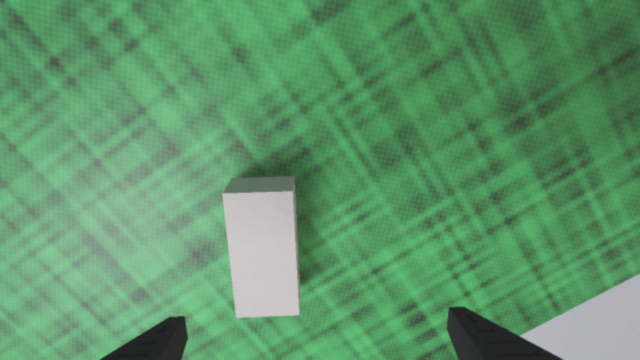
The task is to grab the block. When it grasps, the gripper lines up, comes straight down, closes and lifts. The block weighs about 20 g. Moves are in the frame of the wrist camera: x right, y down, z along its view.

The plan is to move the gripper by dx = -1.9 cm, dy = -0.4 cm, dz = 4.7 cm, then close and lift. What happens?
It's held firmly, and lifts cleanly.

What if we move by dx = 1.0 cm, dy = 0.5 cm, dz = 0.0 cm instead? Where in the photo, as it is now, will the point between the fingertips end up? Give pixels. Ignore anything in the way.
(354, 339)

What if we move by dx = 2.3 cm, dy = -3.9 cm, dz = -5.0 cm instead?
(468, 182)

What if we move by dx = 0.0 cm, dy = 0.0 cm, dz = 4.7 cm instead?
(318, 280)

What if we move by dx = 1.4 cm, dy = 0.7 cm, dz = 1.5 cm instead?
(362, 328)
